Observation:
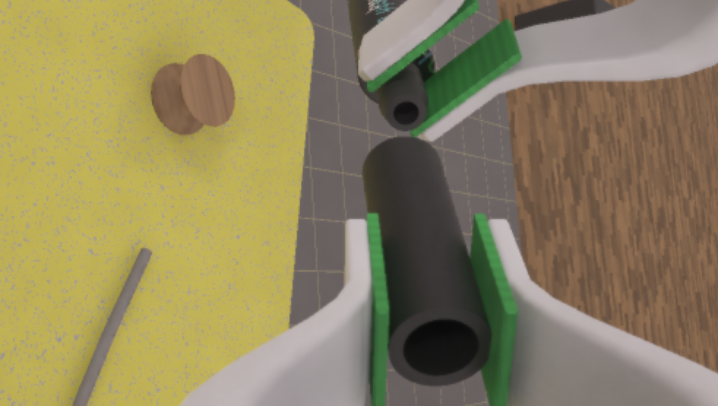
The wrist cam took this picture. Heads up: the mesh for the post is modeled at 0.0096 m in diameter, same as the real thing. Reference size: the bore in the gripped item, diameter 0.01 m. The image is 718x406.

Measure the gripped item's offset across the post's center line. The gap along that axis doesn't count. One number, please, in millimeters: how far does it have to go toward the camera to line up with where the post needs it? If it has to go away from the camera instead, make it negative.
+3.3 mm
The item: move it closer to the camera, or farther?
Closer
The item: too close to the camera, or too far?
Too far
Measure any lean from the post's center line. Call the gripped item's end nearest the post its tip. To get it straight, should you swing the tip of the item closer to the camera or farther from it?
farther
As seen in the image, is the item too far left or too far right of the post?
Too far left
